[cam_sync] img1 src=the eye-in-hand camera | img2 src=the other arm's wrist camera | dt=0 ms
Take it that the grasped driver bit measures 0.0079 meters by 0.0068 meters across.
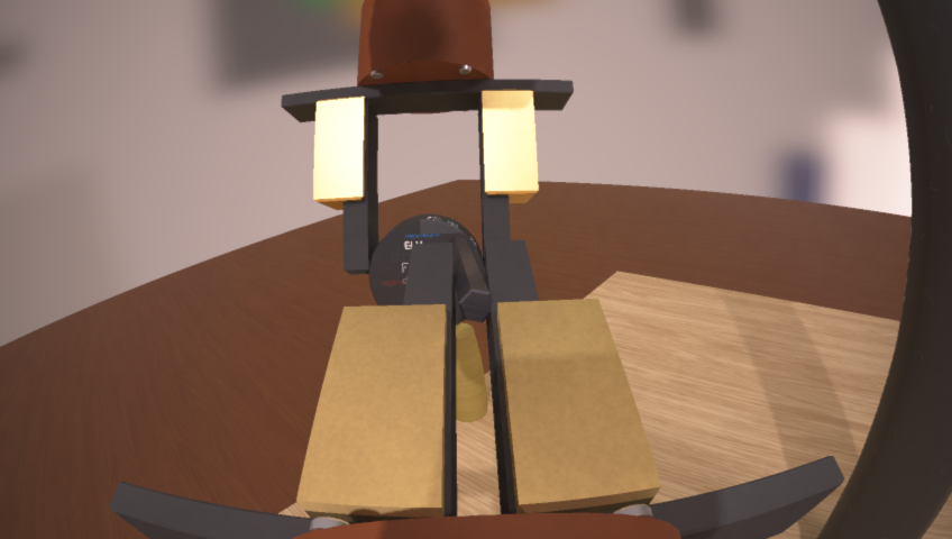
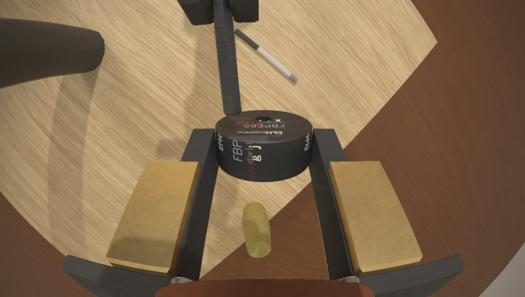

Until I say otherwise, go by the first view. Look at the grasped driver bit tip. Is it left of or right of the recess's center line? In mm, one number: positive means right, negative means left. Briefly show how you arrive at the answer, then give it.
Leading end at (457, 246), recess at (427, 293)
Gap along the axis ≈ 8.8 mm
Pushed straight in, it lands at (458, 241)
Its miss has a component of 31.1 px right
Scale that way ≈ 2.62 px/mm
Offset = 31.1 / 2.62 = 11.9 mm
=> +11.9
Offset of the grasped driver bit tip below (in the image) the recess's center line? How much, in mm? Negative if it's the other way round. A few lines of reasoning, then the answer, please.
Leading end at (457, 246), recess at (427, 293)
Gap along the axis ≈ 8.8 mm
Pushed straight in, it lands at (458, 241)
Its miss has a component of 51.2 px up in the image
Scale that way ≈ 2.55 px/mm
Offset = 51.2 / 2.55 = 20.1 mm
=> -20.1
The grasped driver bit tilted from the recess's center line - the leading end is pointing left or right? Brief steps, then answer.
Leading end at (457, 246)
50 mm back along its center line: (469, 283)
If it were straight, that would be at (454, 283)
The difference has a component of 14.7 px right
At about 4.08 px/mm, that's 14.7 / 4.08 = 3.6 mm
Its tail end leans asin(3.6 / 50) = 4° that way, so its leading end points left
=> Left
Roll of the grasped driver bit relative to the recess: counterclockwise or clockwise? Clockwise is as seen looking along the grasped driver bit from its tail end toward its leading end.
Clockwise
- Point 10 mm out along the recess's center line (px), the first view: (425, 301)
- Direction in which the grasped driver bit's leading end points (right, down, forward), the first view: [-0.10, -0.23, 0.97]
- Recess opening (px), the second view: (263, 118)
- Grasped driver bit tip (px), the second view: (232, 113)
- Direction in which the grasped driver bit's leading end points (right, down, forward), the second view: [0.07, 0.91, 0.41]
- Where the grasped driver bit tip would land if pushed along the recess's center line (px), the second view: (233, 133)
